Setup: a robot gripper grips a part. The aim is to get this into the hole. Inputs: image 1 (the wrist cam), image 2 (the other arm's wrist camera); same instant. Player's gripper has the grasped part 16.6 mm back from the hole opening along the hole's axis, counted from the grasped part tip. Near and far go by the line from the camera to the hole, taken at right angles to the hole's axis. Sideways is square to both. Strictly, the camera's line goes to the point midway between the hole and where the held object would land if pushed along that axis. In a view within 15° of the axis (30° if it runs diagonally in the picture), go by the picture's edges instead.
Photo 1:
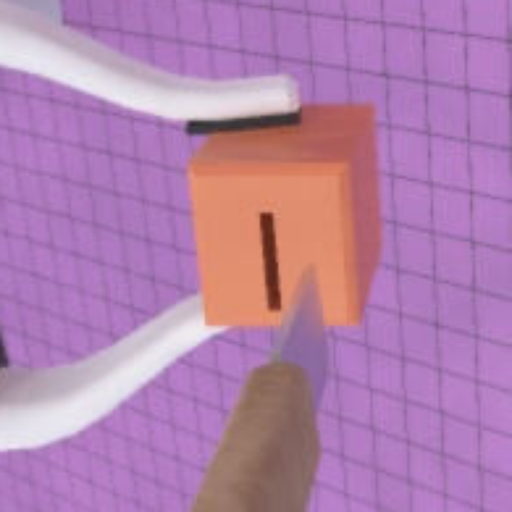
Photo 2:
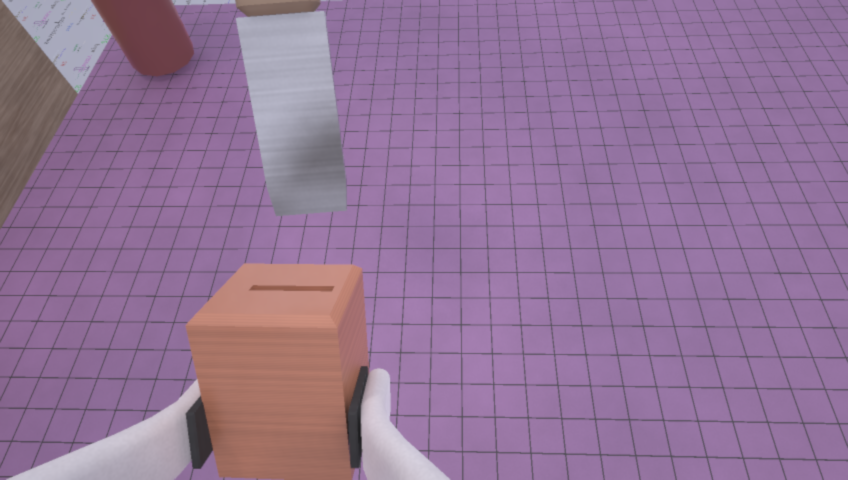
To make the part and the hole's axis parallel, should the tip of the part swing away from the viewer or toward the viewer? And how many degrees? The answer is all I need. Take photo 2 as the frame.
3° away
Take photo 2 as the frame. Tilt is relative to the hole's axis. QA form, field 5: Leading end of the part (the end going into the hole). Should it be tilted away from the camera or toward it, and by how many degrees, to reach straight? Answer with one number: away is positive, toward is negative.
3°
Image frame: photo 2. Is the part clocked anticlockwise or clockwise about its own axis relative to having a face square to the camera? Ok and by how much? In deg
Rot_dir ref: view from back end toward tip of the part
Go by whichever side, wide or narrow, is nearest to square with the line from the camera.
12° clockwise
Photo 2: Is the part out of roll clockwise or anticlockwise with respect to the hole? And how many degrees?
5° anticlockwise
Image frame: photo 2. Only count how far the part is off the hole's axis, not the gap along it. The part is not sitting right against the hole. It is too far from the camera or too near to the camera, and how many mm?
Too far from the camera, by 11 mm.
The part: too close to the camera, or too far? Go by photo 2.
Too far
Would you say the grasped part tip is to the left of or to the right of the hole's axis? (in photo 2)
Right
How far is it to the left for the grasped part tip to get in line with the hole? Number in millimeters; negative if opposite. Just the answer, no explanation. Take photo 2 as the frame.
7
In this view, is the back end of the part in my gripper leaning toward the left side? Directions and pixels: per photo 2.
Yes
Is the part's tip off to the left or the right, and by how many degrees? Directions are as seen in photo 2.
The right, 3°
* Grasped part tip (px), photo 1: (320, 310)
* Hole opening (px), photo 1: (270, 263)
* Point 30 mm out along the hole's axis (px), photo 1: (241, 321)
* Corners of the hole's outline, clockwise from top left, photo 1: (259, 213), (273, 213), (282, 311), (268, 311)
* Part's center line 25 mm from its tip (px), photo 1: (304, 357)
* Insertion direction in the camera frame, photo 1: [-0.02, -0.39, 0.92]
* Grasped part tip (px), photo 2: (311, 212)
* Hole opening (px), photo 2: (291, 288)
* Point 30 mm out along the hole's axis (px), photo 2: (277, 176)
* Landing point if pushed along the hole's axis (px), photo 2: (317, 268)
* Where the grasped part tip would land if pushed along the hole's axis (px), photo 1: (331, 278)
